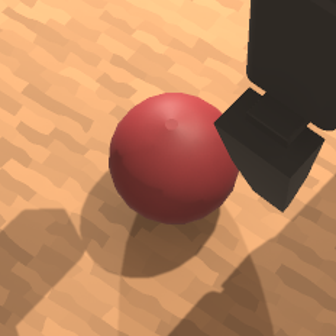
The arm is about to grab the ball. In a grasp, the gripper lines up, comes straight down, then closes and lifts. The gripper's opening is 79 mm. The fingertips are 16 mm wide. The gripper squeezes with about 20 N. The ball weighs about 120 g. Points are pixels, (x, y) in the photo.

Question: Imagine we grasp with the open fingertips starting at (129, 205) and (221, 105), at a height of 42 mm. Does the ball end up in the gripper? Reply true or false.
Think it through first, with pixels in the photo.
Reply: Way in: clear.
The fingers overlap it by 31 mm from their tips.
Width at the pads: 70 mm
Once gripped, the pads press on it about 10° from head-on.
Weight: about 120 g
Center of mass: (174, 158), 2 mm horizontally from the middle of where it's gripped
The pads can hold that.
Answer: true
